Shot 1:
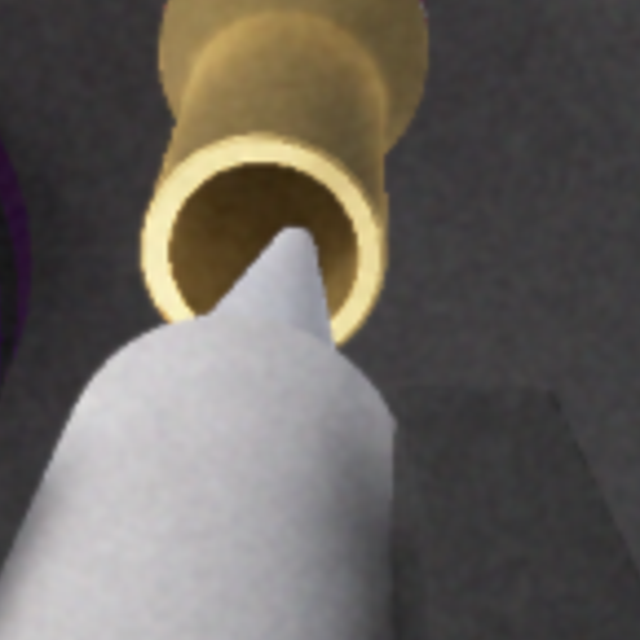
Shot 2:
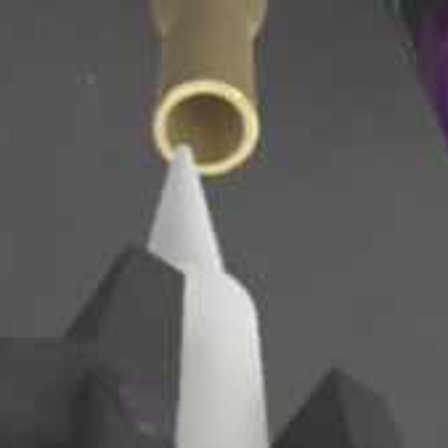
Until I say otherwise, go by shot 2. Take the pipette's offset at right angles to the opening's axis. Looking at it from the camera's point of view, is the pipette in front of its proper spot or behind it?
behind
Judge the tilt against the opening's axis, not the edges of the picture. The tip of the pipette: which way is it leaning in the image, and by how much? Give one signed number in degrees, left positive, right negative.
2°
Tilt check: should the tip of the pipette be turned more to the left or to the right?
right
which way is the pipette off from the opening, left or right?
left
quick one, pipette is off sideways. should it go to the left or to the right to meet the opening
to the right
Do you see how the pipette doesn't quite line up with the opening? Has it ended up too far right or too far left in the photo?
It's ended up too far left.
